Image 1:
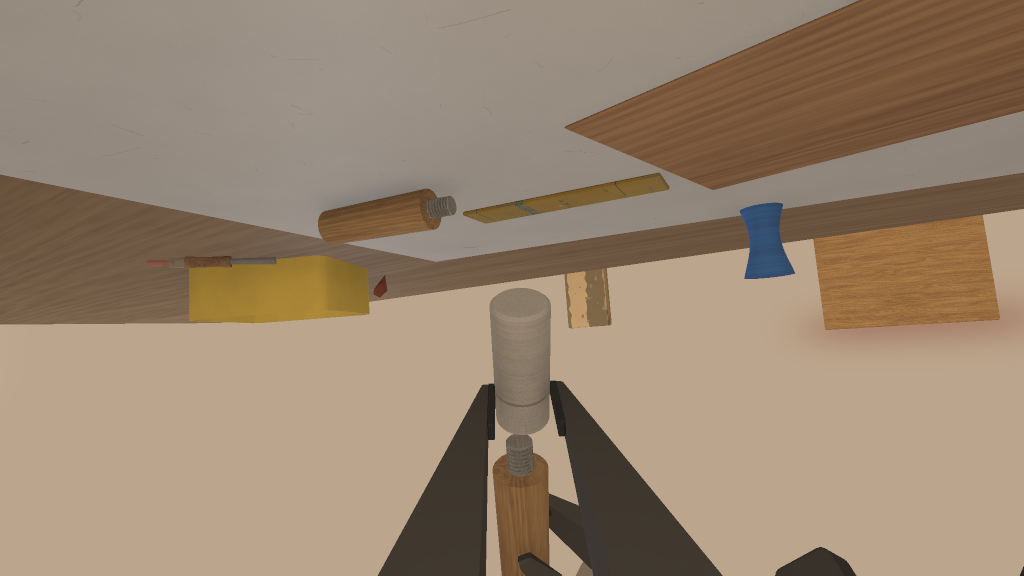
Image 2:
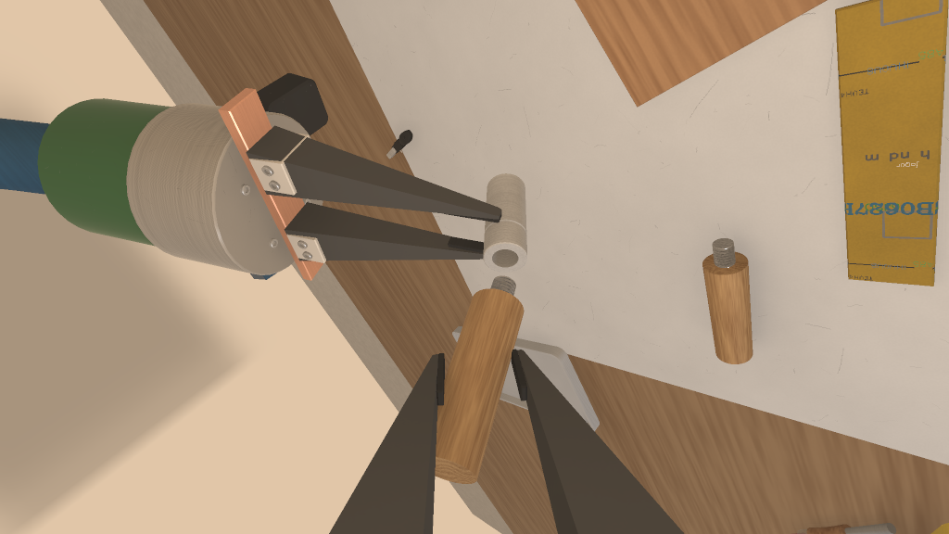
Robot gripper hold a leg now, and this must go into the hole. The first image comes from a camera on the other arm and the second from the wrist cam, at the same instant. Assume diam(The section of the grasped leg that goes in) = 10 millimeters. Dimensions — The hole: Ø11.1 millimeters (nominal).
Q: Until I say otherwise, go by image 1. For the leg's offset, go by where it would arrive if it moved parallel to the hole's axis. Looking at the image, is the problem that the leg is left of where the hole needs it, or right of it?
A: It's left of it.
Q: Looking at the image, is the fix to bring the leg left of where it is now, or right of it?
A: The fix is to bring it right.
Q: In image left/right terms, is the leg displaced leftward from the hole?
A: Yes
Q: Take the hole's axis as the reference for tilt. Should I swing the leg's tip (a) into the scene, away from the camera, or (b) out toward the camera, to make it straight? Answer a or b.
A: b
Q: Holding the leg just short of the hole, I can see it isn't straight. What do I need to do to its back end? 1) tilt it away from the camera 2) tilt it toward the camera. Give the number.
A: 1
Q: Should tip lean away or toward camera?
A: toward
